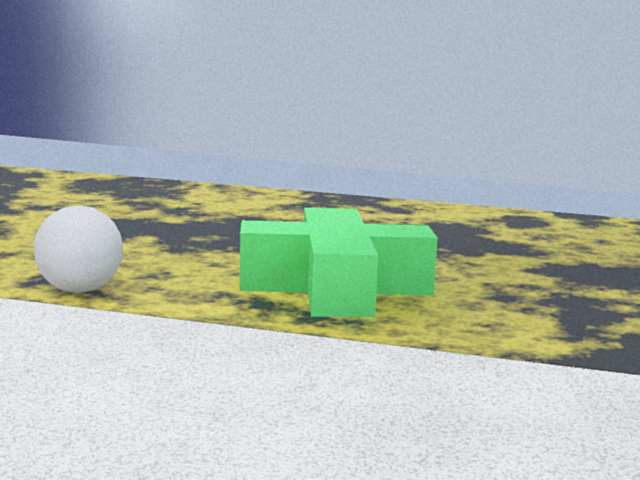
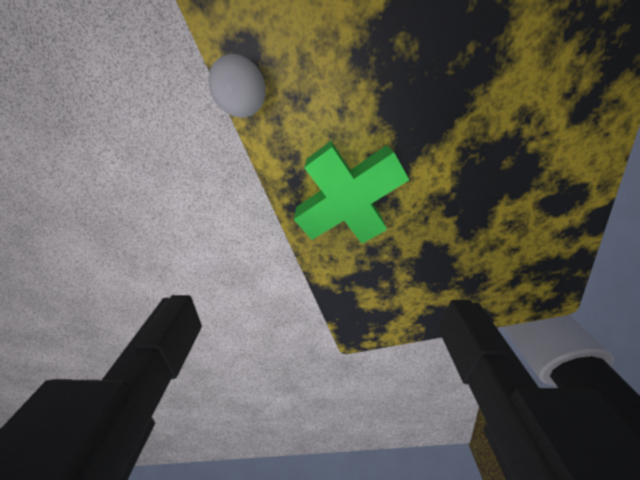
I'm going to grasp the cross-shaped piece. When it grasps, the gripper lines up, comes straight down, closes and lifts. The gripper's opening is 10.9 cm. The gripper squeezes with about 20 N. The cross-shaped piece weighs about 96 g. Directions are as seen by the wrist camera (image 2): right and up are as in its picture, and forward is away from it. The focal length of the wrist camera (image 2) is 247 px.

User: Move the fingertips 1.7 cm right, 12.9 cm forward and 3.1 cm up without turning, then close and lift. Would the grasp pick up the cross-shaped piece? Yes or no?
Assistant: No

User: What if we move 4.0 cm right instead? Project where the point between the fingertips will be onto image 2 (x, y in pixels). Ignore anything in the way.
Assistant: (410, 313)

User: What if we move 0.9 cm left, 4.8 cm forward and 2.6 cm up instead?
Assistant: (306, 250)

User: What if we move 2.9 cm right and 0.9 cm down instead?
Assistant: (386, 334)

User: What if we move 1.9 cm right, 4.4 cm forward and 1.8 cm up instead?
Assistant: (350, 263)
